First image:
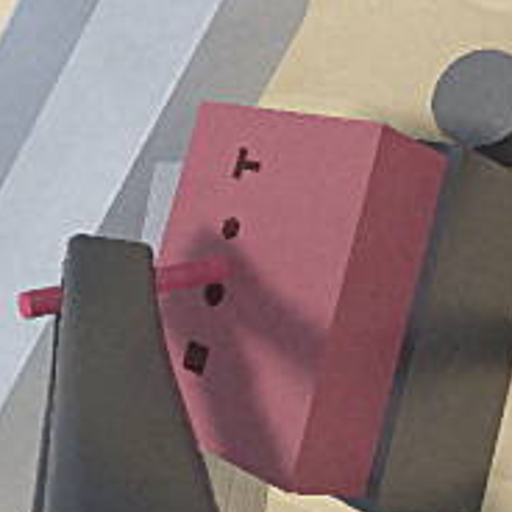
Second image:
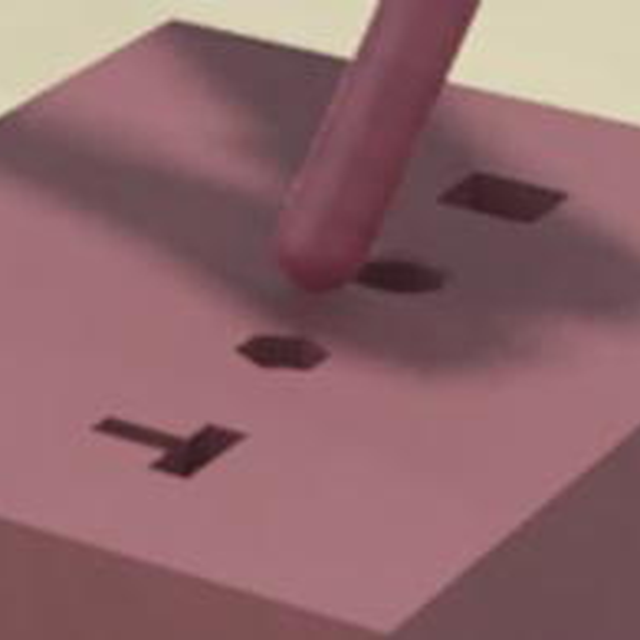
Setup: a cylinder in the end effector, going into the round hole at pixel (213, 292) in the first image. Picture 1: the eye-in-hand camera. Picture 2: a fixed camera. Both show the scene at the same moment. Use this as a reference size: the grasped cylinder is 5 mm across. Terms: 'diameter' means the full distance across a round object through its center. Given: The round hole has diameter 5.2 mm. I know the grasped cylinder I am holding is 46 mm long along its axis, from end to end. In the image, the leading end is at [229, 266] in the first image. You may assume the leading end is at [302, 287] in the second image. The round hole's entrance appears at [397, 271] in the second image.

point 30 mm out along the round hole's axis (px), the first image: [108, 266]
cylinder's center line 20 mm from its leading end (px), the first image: [146, 282]
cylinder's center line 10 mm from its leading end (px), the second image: [381, 110]
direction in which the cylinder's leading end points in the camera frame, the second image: [-0.35, 0.89, 0.30]
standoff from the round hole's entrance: 0.4 mm
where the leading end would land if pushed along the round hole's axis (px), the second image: [301, 294]
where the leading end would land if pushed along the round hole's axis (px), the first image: [230, 266]

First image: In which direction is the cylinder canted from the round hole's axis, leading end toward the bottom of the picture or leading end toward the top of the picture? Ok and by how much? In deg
up, 20.8°

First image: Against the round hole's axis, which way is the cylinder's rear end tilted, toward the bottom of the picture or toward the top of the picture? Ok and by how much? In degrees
down, 20.8°

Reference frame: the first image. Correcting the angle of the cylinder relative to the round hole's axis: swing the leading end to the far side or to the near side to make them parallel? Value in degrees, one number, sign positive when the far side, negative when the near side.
10.8

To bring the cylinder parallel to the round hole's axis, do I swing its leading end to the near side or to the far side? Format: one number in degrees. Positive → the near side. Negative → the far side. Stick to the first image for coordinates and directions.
-10.8

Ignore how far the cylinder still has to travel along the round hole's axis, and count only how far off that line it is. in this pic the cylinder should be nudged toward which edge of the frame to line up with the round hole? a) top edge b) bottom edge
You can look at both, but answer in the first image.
b

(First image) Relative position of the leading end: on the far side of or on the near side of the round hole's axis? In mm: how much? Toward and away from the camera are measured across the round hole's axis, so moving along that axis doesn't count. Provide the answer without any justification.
near side, 3.0 mm

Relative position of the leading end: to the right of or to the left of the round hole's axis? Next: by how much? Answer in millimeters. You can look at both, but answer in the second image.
left, 4.9 mm
